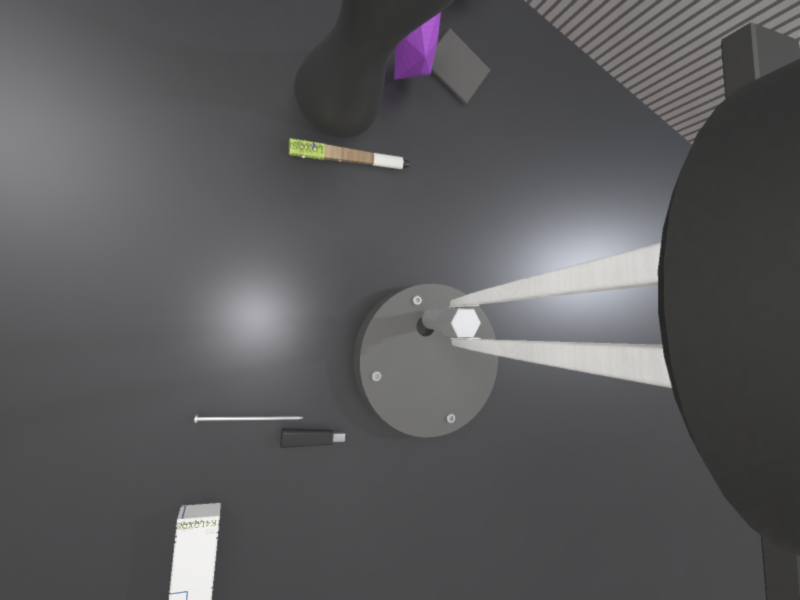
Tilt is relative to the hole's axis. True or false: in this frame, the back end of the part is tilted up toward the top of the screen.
False

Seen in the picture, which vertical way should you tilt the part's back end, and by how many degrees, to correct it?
Up, 3°

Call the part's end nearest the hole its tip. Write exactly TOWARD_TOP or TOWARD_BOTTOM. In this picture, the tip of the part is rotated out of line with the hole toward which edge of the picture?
TOWARD_TOP

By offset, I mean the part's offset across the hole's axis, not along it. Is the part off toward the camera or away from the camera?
away from the camera

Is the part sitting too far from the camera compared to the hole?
Yes

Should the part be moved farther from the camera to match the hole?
No

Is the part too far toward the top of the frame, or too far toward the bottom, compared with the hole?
Too far toward the top

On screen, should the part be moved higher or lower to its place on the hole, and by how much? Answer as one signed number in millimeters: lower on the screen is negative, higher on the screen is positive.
-3.9 mm
